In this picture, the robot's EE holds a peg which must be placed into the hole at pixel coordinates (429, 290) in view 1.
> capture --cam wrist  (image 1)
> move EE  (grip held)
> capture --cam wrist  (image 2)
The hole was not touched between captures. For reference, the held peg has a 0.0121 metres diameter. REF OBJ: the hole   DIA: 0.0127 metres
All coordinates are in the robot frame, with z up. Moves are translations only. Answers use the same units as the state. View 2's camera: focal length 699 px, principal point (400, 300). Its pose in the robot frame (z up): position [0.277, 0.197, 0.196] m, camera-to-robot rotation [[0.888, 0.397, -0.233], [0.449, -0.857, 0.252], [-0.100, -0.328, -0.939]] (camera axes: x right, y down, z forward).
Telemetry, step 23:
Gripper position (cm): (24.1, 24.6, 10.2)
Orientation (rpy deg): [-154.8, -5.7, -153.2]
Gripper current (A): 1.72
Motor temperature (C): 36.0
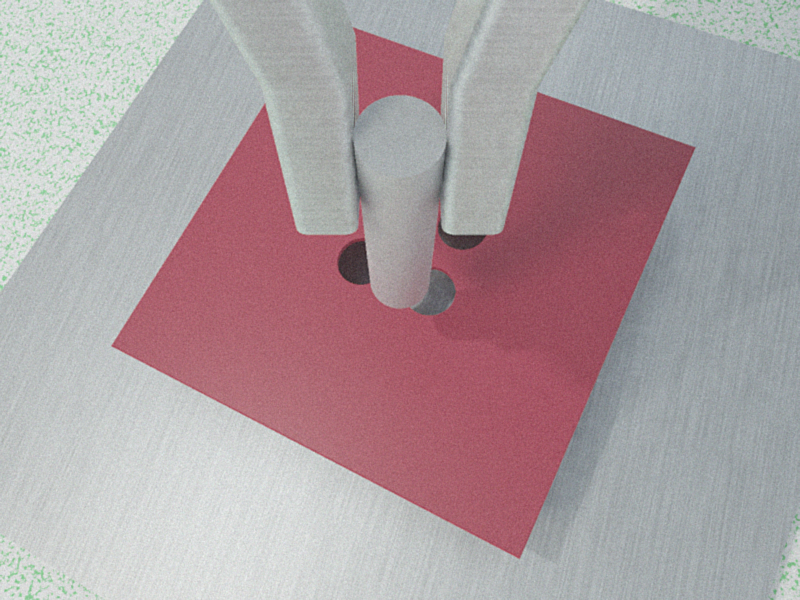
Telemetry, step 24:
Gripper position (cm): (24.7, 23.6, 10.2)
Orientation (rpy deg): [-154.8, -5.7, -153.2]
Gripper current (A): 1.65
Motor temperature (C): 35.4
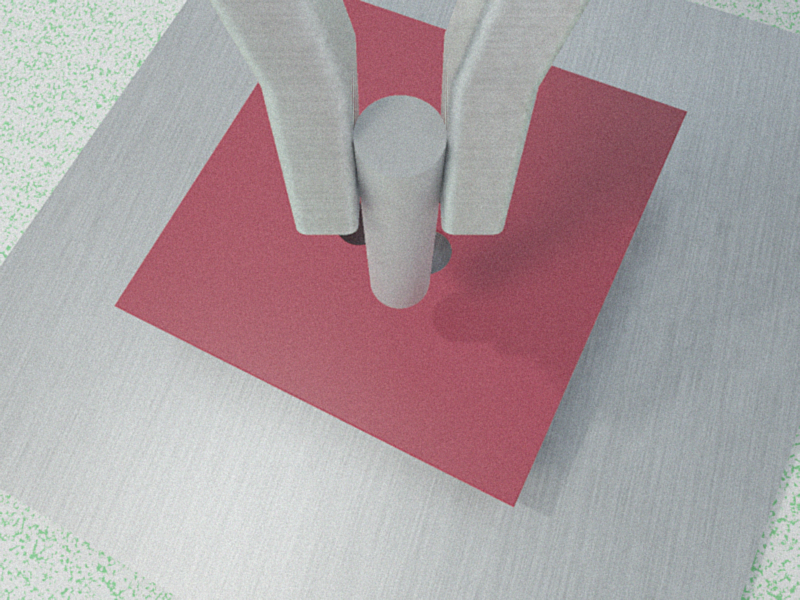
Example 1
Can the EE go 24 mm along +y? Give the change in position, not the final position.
(0.0, 2.4, 0.0)
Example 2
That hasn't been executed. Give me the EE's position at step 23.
(24.1, 24.6, 10.2)
